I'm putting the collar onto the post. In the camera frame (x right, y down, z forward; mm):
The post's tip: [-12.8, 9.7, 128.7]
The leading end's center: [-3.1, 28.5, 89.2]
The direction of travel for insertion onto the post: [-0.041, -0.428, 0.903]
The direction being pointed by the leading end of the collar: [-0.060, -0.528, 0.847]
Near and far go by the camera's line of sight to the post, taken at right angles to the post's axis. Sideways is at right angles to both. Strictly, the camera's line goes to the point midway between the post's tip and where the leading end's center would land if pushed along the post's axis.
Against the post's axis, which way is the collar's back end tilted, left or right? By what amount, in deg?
Right, 2 degrees
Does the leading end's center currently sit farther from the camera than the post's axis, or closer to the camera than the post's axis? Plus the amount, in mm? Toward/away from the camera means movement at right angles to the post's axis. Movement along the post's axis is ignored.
Closer, 0.5 mm
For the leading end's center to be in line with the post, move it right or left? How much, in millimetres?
Left, 7.8 mm
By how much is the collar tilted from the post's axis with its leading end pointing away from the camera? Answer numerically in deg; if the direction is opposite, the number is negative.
-6
